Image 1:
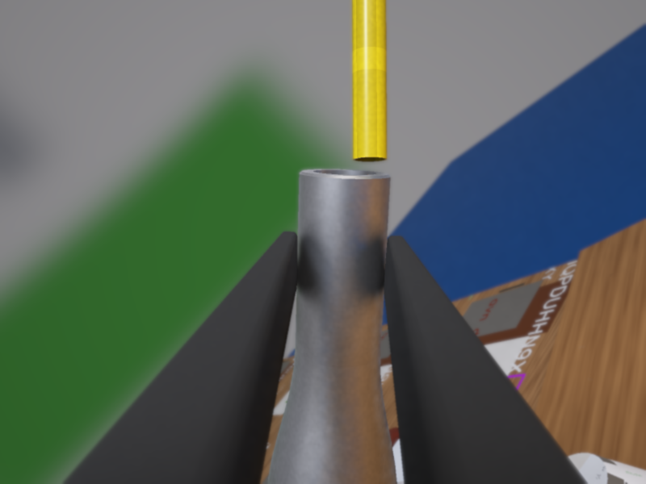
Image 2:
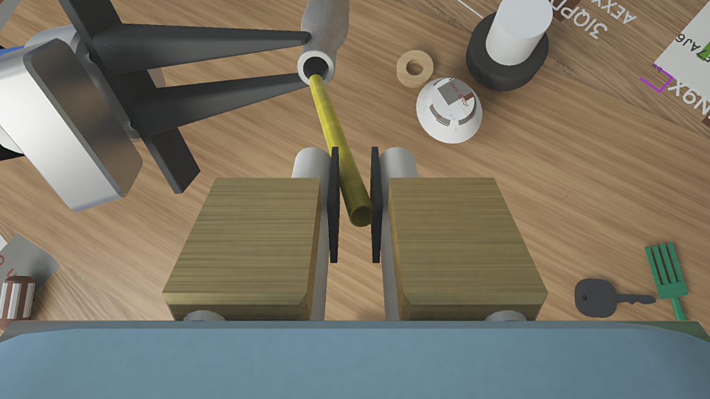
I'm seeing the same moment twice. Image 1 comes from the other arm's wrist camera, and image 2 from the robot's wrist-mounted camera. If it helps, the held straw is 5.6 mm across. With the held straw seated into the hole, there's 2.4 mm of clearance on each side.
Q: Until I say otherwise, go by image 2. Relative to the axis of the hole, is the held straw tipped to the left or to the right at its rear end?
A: right
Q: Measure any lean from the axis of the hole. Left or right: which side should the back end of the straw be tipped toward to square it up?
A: Left
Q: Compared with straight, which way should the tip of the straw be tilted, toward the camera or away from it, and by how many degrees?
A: Toward the camera, 7°
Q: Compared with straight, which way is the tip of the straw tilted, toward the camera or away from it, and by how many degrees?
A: Away from the camera, 7°
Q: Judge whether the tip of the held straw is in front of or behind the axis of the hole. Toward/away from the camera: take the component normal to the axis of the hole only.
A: behind
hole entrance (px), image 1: [344, 172]
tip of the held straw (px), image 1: [369, 159]
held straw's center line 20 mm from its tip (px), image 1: [369, 35]
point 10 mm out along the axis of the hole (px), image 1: [347, 109]
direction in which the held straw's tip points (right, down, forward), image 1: [0.01, 1.00, 0.00]
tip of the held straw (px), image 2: [315, 81]
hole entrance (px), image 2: [316, 69]
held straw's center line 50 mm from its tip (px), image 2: [333, 131]
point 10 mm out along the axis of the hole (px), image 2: [314, 79]
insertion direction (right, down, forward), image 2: [0.00, -0.62, 0.78]
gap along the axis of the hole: 2.3 mm
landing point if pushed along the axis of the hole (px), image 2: [316, 79]
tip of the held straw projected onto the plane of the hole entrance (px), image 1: [369, 173]
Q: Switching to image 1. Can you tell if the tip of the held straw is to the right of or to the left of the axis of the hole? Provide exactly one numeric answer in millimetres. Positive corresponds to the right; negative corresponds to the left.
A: 4.0
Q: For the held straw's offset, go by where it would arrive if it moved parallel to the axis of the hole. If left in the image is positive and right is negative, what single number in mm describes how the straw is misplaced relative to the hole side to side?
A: -4.0 mm
